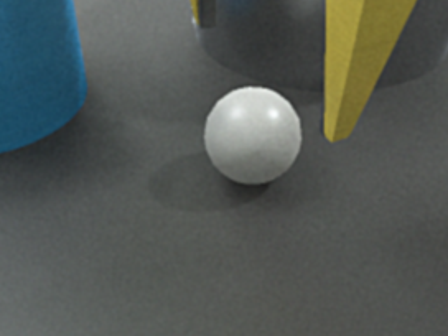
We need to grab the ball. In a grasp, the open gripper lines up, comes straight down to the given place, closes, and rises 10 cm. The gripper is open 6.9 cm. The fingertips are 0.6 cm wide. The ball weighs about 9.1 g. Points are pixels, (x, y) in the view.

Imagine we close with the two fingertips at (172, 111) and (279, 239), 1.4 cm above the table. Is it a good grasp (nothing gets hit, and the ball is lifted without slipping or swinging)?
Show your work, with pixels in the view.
Way in: clear.
The fingers overlap it by 0.8 cm from their tips.
They only catch its edge, so the first finger pushes it aside.
Answer: No.
